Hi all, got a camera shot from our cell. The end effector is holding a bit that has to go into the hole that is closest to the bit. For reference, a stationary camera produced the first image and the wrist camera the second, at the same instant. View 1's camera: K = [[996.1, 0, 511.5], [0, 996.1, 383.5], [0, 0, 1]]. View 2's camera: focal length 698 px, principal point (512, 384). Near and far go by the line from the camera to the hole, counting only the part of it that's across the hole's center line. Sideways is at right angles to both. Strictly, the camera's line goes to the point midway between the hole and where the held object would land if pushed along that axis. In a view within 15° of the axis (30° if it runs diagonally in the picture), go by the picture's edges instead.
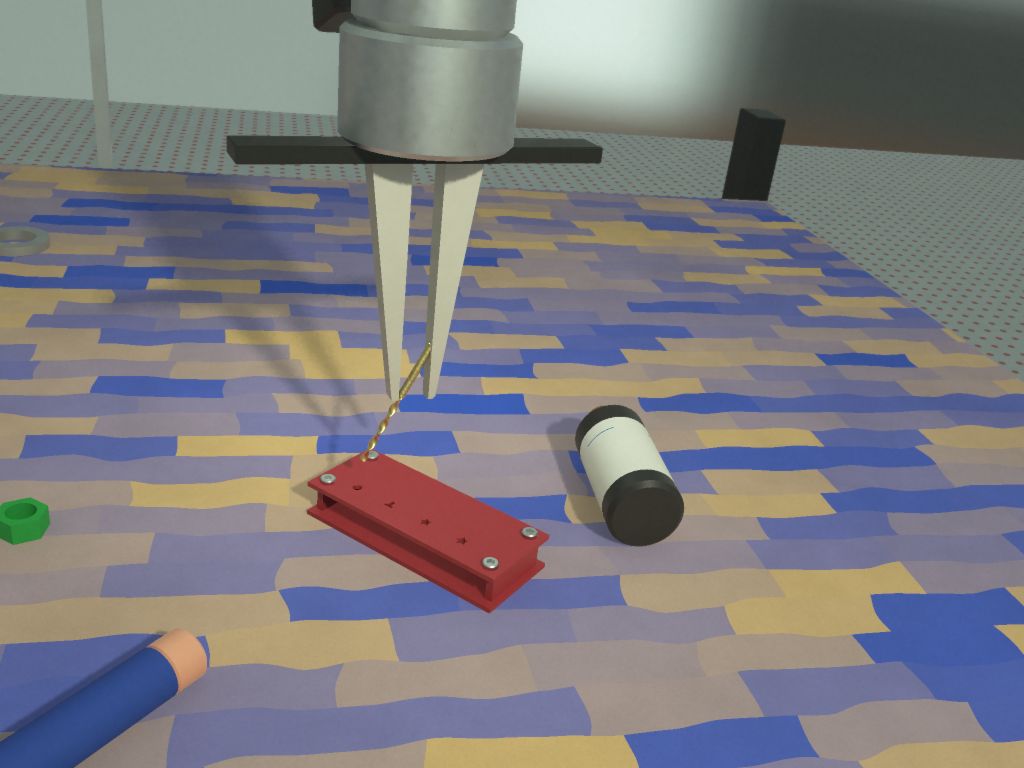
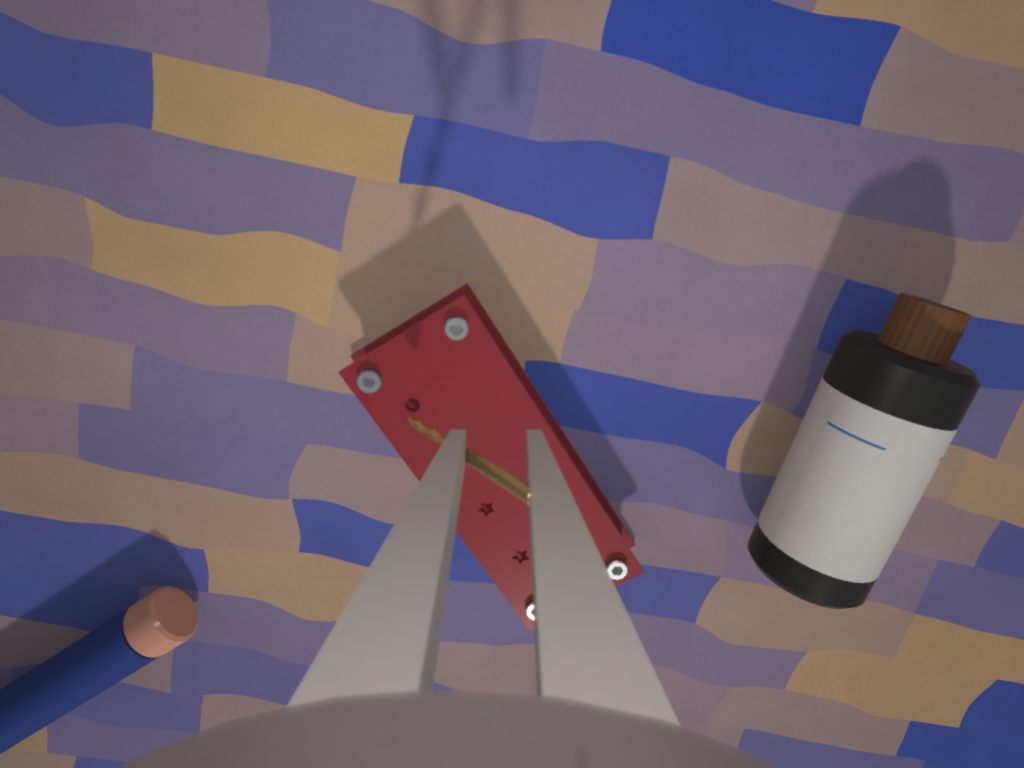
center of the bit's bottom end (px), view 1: (362, 460)
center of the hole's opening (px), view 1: (357, 487)
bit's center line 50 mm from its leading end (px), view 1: (428, 349)
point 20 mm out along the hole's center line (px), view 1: (359, 442)
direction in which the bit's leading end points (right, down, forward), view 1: [-0.52, 0.85, 0.10]
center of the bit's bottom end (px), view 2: (413, 420)
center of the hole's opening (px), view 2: (412, 404)
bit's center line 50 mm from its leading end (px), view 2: (527, 493)
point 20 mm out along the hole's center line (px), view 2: (399, 438)
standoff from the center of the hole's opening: 11.6 mm
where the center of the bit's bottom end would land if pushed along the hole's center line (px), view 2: (419, 401)
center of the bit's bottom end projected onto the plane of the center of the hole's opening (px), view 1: (361, 485)
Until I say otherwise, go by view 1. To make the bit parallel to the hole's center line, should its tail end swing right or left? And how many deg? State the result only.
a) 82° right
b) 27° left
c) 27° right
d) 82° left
b
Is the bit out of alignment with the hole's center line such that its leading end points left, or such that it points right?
left
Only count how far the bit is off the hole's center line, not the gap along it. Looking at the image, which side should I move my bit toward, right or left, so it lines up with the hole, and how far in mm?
Left, 1.5 mm
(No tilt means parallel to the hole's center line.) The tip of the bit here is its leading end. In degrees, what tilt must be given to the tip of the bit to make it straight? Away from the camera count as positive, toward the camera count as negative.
+16°
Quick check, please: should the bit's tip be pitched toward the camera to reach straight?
No
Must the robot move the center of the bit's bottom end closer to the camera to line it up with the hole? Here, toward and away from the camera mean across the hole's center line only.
yes
